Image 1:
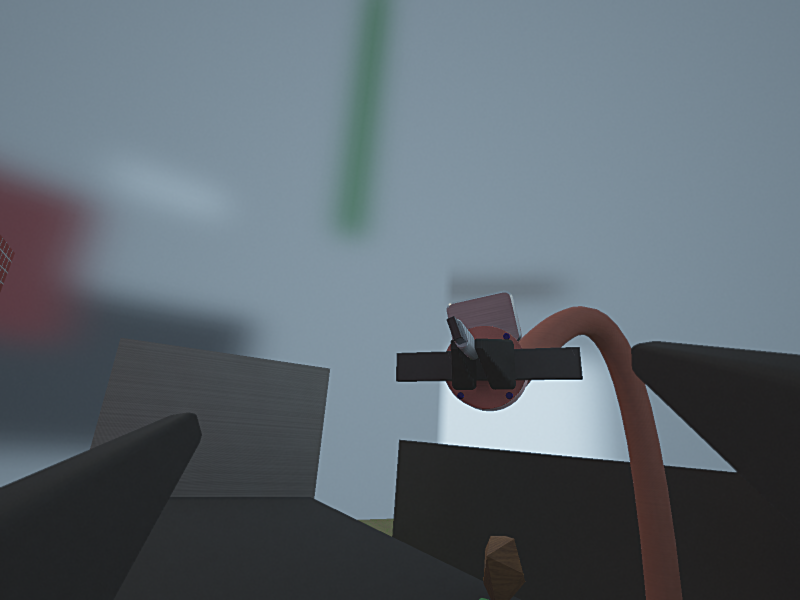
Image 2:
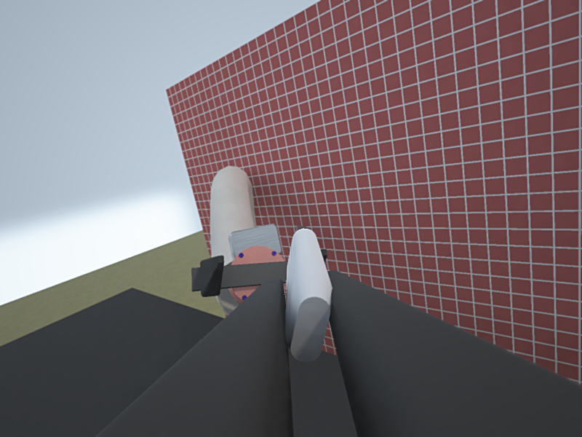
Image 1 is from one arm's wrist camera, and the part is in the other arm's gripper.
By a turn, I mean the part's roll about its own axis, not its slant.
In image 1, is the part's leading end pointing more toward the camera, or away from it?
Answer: toward

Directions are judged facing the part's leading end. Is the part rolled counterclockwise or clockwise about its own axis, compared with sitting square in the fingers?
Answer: counterclockwise
